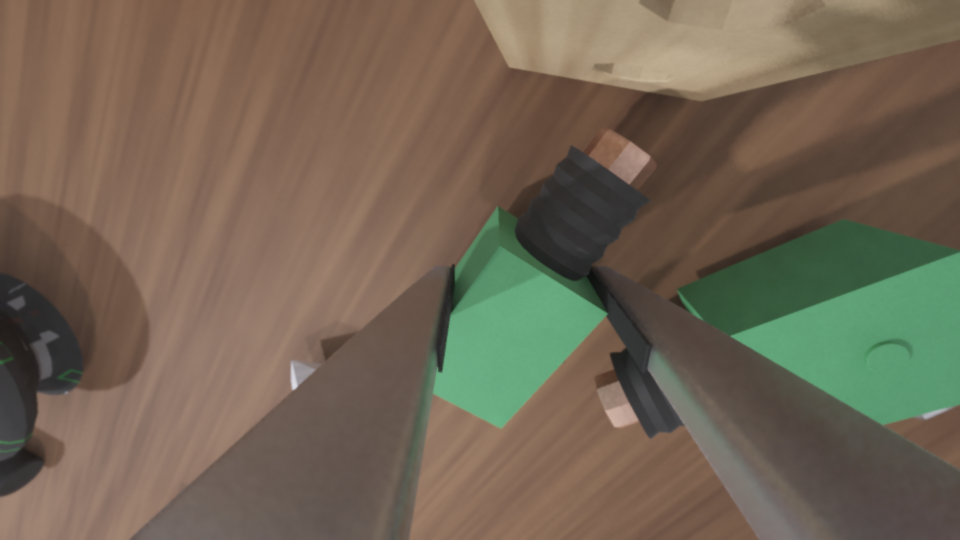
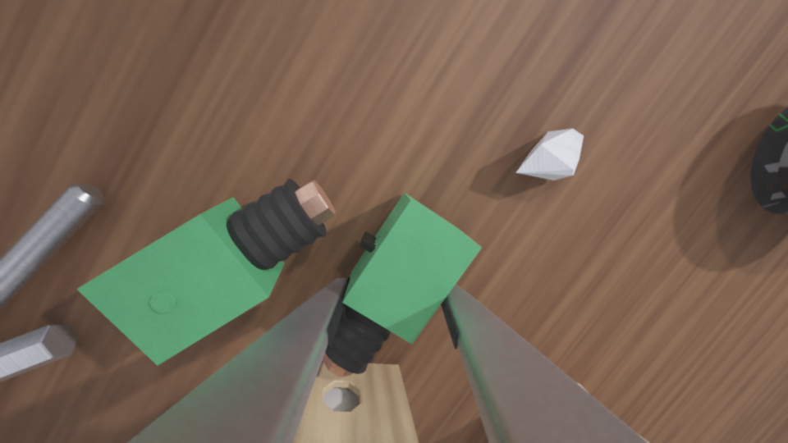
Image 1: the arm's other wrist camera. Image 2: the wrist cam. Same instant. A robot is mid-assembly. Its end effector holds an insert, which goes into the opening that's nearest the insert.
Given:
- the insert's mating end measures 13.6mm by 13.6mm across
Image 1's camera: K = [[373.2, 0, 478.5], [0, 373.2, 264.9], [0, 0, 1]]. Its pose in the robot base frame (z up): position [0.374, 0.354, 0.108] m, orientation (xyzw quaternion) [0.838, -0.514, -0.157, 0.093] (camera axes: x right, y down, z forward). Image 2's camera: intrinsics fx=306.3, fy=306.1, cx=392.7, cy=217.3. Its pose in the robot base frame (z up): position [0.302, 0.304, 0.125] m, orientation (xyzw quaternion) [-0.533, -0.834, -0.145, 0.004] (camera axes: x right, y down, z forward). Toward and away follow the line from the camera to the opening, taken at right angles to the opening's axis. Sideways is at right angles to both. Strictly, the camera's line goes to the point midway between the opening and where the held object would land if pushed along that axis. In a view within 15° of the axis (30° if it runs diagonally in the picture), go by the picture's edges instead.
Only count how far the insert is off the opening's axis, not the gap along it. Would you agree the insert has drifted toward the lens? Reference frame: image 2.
No

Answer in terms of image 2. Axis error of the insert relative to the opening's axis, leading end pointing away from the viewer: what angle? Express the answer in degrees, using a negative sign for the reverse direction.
-3

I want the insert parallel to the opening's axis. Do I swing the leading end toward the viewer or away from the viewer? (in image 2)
away
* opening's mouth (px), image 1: (632, 73)
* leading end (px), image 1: (629, 145)
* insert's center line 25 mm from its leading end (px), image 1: (558, 236)
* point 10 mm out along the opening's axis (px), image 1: (616, 125)
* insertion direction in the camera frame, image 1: [0.18, -0.92, -0.35]
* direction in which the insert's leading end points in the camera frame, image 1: [0.54, -0.76, -0.35]
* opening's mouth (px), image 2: (342, 395)
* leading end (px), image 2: (337, 363)
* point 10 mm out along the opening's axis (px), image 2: (346, 374)
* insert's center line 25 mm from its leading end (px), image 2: (371, 313)
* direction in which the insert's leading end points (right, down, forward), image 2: [-0.55, 0.83, 0.11]
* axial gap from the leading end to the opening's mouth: 13 mm
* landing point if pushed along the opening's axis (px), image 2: (332, 391)
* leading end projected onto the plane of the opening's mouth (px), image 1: (650, 78)

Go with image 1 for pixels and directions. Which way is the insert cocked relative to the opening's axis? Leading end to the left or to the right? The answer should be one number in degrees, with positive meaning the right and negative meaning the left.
23

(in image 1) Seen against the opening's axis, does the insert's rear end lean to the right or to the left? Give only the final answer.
left
